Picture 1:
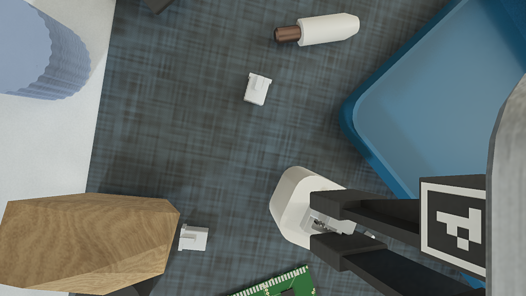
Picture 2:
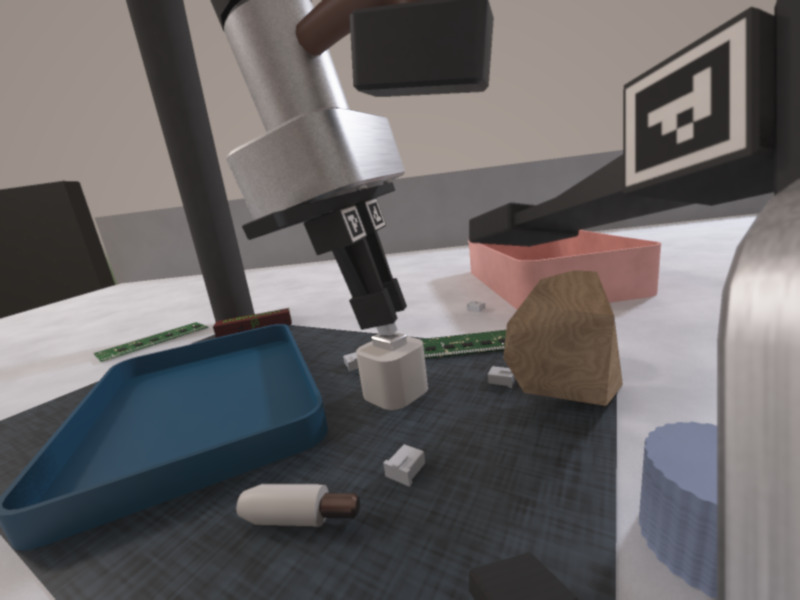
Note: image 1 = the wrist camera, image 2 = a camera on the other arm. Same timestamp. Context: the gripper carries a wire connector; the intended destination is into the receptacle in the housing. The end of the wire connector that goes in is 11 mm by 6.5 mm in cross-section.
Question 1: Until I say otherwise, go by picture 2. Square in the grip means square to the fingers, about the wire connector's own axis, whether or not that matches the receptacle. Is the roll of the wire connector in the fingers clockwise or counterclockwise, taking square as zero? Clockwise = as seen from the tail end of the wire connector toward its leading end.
Clockwise
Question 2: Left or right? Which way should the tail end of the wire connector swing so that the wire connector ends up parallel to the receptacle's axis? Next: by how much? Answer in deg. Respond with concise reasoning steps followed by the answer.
Leading end at (388, 332)
10 mm back along its center line: (382, 317)
If it were straight, that would be at (386, 316)
The difference has a component of 3.8 px left
At about 1.76 px/mm, that's 3.8 / 1.76 = 2.2 mm
Its tail end leans asin(2.2 / 10) = 13° that way, so its leading end points right
=> Right, 13°
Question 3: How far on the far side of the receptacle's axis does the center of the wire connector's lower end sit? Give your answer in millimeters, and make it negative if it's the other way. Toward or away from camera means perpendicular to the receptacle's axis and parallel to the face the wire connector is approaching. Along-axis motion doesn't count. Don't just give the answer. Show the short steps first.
Picture 2: leading end at (388, 332), receptacle at (388, 335)
Picture 1: leading end at (322, 213), receptacle at (324, 225)
Let g be the gap along the axis, d the offset away from picture 2's camera, and s the offset to the right in picture 2
s ≈ 0.1 mm
In picture 2 it looks 1.9 mm out along the axis: 0.93 g + 0.36 d = 1.9
In picture 1 it looks -4.3 mm out along the axis: 0.5 g + 0.81 d - 0.31 s = -4.3
Solving: g = 5.4 mm, d = -8.6 mm
=> -8.6
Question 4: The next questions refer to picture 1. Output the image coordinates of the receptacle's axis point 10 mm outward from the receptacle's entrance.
(333, 234)
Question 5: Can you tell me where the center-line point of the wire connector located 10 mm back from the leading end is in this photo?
(336, 219)
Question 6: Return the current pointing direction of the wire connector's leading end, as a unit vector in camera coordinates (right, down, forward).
[-0.34, 0.00, 0.94]
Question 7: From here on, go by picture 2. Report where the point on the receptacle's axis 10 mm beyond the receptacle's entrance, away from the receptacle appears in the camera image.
(386, 320)
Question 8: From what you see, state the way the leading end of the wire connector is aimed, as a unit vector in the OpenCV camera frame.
[0.33, 0.90, 0.27]
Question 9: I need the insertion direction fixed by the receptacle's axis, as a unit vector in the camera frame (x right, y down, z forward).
[0.12, 0.95, 0.27]
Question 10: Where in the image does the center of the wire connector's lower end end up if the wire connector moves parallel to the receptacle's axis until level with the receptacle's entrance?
(389, 341)
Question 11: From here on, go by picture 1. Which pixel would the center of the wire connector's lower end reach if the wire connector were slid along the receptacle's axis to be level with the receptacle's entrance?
(318, 209)
